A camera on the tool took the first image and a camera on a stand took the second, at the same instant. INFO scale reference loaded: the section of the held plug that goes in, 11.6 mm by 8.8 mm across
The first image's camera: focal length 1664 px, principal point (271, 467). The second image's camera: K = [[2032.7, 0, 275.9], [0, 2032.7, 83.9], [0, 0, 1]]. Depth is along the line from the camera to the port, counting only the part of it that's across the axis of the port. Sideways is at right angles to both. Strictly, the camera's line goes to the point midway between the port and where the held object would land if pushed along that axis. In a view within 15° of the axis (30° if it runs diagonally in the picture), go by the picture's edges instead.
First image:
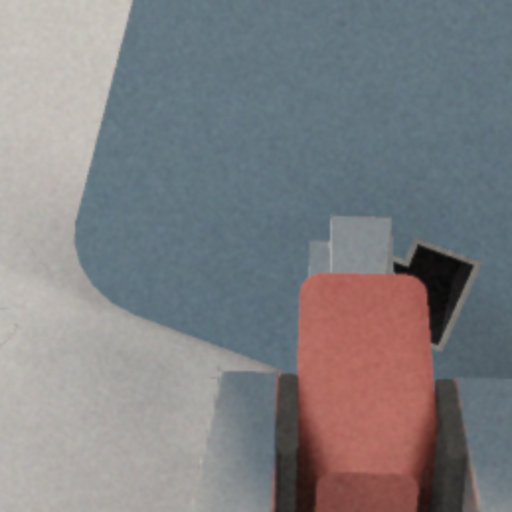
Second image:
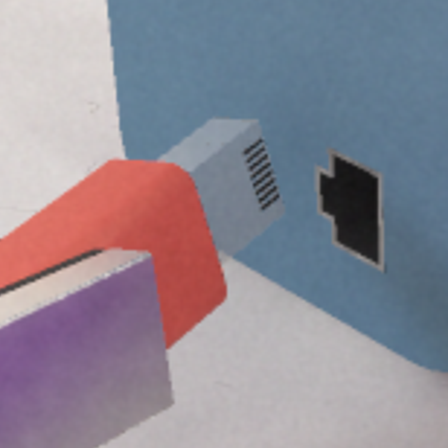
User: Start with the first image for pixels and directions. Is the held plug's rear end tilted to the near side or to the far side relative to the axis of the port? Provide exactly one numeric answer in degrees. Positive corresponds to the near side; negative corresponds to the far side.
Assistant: -1

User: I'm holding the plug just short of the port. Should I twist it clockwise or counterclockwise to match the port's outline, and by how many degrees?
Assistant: Clockwise, 16 degrees.

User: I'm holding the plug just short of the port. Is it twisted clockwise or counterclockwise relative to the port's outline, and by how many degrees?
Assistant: Counterclockwise, 16 degrees.

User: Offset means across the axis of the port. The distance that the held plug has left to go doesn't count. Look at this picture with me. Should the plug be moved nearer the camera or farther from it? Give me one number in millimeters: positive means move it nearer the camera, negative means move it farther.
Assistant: -6.4 mm

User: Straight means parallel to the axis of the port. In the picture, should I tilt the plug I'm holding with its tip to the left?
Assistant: No

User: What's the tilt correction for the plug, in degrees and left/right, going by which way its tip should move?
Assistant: 11° right
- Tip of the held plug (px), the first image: (358, 259)
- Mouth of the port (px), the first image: (428, 295)
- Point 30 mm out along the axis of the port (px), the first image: (391, 445)
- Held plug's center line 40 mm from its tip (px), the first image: (364, 496)
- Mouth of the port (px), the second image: (356, 209)
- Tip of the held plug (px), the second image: (250, 163)
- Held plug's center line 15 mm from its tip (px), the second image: (168, 229)
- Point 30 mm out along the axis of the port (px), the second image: (156, 330)
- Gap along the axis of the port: 7.1 mm
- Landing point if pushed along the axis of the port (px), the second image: (295, 138)
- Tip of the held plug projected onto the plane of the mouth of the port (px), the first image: (368, 228)
